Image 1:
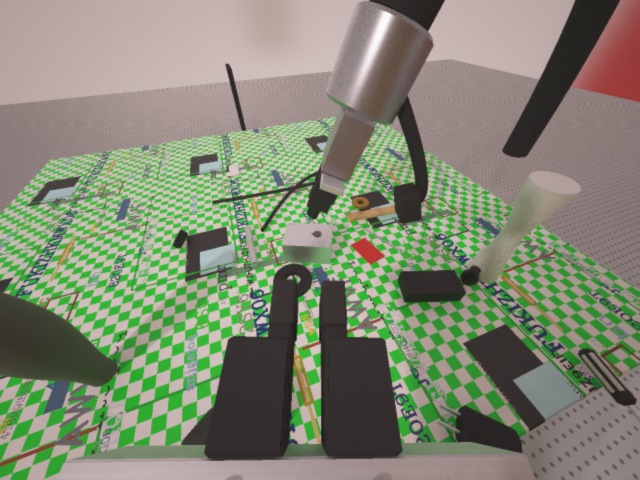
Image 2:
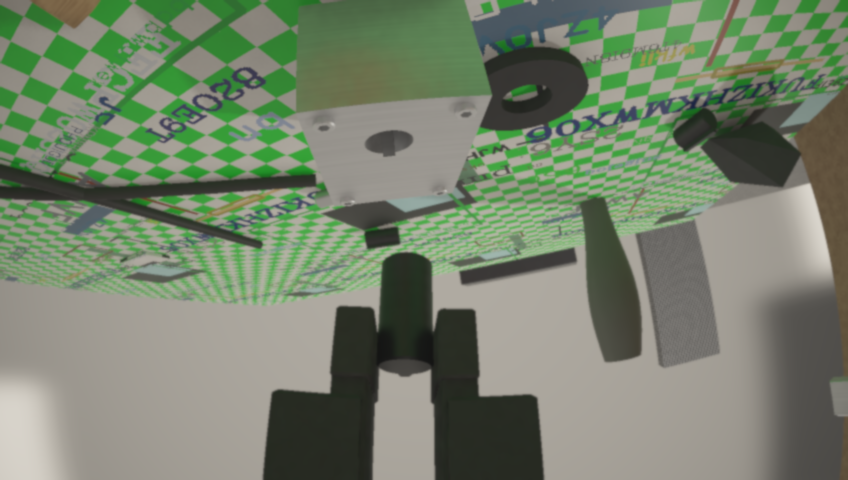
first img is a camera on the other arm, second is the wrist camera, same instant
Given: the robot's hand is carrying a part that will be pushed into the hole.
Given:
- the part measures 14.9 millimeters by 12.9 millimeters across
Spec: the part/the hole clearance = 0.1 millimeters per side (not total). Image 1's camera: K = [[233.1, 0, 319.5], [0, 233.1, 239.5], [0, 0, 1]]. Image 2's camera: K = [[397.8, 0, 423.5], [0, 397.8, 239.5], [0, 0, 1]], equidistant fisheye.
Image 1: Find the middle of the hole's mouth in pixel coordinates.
(317, 234)
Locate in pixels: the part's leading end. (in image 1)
(312, 216)
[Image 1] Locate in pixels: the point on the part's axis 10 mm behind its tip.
(315, 210)
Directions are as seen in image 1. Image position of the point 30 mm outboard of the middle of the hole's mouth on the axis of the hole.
(317, 217)
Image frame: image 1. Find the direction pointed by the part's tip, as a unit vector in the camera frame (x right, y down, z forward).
[-0.36, 0.73, 0.58]
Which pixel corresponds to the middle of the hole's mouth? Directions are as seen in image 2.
(389, 142)
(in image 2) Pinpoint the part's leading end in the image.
(407, 264)
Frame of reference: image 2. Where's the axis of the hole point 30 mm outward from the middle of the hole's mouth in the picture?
(403, 253)
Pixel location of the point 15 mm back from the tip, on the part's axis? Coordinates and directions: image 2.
(405, 318)
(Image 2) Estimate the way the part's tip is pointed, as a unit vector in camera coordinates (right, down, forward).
[0.00, -0.82, 0.58]
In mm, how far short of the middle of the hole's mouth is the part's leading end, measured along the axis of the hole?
31.9 mm
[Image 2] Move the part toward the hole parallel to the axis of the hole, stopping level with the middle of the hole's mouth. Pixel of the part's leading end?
(392, 151)
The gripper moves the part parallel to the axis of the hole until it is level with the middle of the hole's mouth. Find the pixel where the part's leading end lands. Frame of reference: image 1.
(313, 234)
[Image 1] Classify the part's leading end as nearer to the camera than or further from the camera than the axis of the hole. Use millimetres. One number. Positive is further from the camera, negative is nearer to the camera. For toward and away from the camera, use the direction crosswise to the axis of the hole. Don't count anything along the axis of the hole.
-0.1
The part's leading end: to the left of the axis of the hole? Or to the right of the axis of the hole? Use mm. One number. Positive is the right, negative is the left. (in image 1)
-5.6
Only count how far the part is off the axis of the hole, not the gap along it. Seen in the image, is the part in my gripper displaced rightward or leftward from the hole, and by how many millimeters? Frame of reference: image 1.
Leftward, 5.6 mm
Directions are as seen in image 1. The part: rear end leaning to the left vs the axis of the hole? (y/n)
No
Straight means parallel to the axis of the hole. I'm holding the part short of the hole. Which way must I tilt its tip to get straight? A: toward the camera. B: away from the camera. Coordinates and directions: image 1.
B
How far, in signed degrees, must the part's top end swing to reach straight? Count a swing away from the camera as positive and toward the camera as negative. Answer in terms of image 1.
-7°
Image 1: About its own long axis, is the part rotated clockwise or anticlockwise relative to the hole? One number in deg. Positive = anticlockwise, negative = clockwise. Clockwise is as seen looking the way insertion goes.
0
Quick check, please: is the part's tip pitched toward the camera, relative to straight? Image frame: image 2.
No
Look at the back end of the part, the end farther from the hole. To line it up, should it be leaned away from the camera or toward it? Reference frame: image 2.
Away
